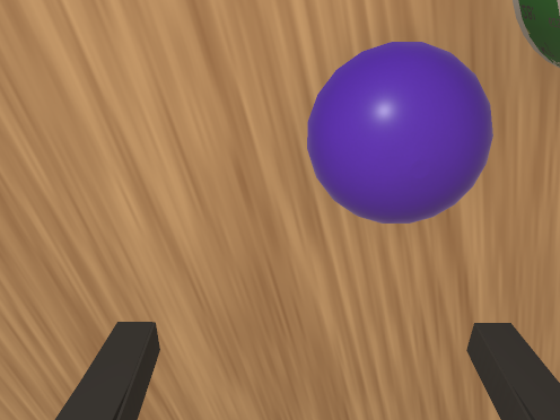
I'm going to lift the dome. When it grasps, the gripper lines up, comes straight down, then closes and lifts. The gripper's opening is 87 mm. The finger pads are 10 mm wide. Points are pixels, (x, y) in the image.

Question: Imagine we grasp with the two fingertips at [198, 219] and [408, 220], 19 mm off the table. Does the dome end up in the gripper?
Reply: No
